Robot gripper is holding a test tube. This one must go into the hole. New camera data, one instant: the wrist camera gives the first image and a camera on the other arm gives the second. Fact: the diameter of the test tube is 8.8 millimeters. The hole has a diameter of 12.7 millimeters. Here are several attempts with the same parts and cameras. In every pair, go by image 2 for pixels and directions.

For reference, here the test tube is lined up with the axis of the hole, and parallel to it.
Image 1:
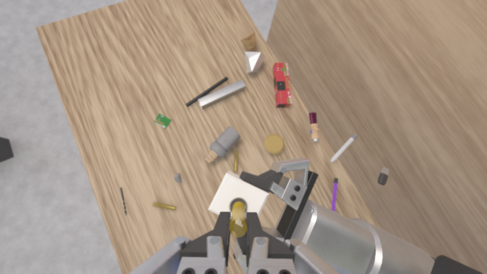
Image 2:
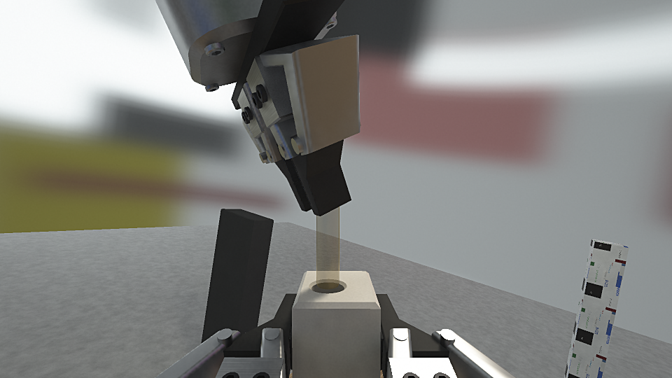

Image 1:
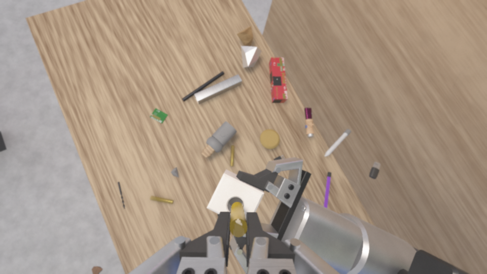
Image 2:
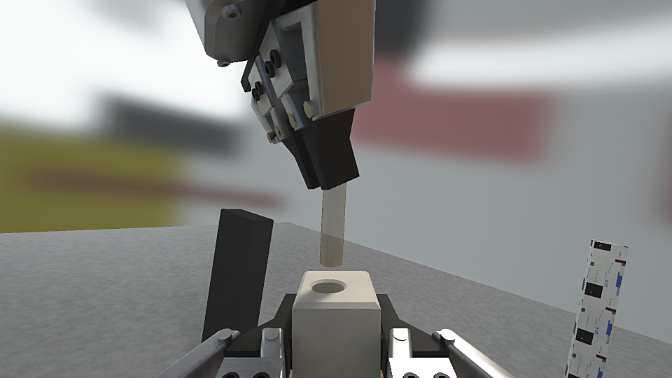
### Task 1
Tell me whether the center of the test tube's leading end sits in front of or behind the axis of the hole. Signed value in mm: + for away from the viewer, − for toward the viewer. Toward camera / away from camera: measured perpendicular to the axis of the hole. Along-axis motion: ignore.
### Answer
-1

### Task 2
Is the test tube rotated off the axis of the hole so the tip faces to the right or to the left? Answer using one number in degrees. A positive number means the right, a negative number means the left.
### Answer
-3

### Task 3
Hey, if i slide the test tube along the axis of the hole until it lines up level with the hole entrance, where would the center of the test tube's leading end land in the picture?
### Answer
(331, 286)

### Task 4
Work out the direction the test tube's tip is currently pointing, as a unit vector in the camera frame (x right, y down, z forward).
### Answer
[-0.05, 1.00, 0.02]
